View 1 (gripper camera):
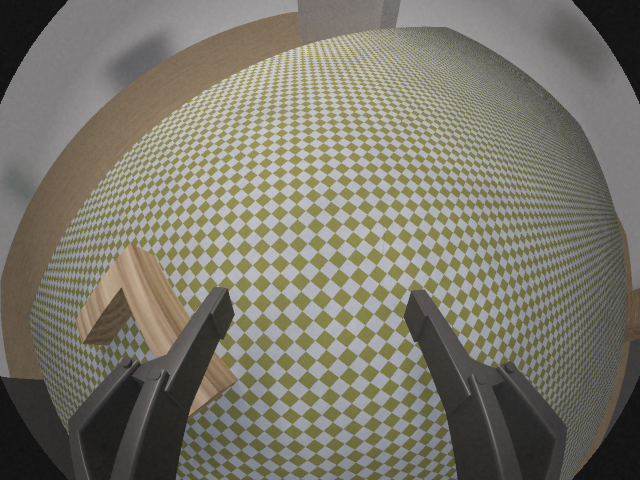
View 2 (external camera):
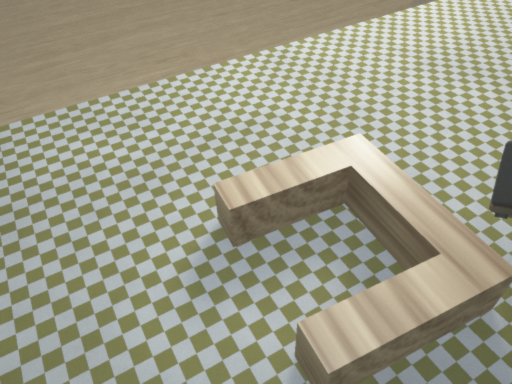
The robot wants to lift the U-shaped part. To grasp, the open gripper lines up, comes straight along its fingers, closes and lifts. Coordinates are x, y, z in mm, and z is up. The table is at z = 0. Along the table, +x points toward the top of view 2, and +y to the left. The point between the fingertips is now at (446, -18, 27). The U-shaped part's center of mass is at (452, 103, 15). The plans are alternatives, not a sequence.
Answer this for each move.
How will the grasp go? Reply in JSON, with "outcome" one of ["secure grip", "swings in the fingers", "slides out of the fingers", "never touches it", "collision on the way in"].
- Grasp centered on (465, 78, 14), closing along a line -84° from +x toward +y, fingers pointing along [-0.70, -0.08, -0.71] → {"outcome": "collision on the way in"}
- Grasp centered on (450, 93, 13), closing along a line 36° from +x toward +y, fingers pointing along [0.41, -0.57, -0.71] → {"outcome": "collision on the way in"}
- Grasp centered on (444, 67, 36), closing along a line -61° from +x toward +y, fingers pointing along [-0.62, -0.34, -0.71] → {"outcome": "slides out of the fingers"}
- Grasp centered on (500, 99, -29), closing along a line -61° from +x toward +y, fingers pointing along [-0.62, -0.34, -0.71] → {"outcome": "collision on the way in"}
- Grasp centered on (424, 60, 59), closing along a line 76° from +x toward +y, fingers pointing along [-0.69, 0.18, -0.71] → {"outcome": "never touches it"}
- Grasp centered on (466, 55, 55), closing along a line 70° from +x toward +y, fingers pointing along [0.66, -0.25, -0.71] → {"outcome": "never touches it"}
